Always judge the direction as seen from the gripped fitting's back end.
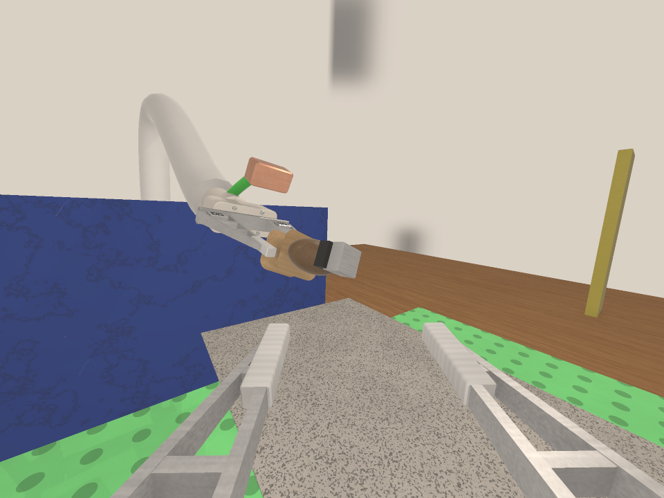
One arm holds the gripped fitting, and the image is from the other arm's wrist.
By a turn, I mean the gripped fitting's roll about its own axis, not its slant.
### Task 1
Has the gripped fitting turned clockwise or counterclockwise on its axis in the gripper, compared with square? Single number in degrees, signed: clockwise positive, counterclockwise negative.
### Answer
-16
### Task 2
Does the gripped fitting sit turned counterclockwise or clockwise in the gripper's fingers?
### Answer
Counterclockwise
